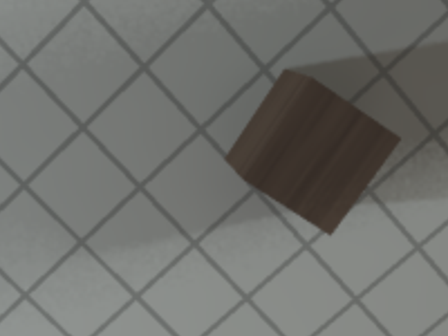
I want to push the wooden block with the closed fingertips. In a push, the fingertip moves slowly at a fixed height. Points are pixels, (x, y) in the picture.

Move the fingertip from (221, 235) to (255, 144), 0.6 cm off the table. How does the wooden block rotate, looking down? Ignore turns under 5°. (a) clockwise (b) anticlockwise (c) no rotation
a
